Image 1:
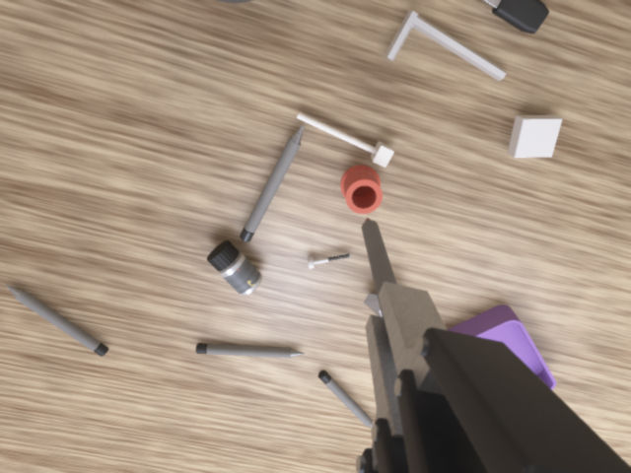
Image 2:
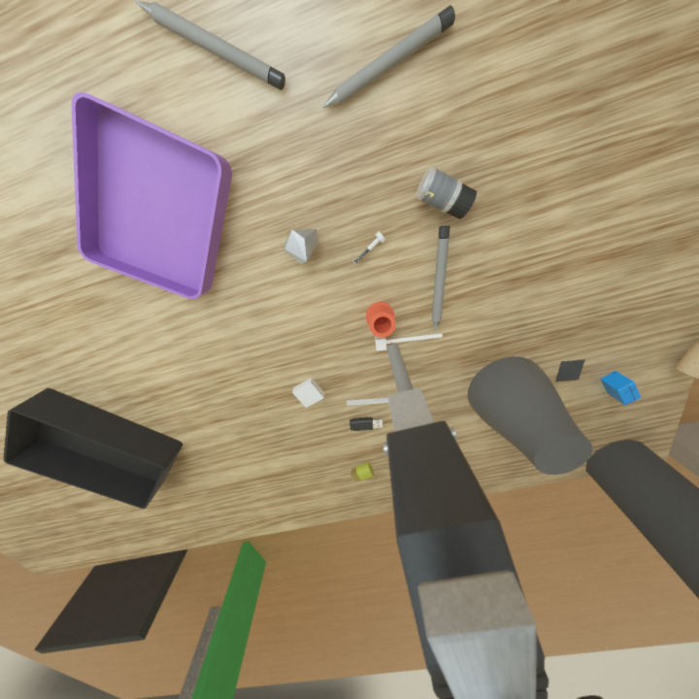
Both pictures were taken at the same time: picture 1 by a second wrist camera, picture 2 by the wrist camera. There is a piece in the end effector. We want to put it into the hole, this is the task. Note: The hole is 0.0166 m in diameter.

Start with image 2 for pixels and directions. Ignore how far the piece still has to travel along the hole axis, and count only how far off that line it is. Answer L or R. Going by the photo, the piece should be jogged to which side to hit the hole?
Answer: L

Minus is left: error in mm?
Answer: 2.9 mm
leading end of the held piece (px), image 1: [367, 218]
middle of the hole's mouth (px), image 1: [364, 197]
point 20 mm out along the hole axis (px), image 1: [367, 209]
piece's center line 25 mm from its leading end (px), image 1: [373, 238]
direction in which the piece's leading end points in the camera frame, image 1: [0.00, -0.47, 0.88]
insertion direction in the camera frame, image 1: [0.00, -0.47, 0.88]
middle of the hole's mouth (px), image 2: [382, 325]
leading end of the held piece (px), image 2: [391, 342]
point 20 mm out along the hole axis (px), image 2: [384, 333]
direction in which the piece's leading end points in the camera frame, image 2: [0.00, -0.47, 0.88]
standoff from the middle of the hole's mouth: 37.1 mm
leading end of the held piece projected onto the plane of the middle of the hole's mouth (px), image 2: [385, 325]
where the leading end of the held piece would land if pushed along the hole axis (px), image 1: [360, 194]
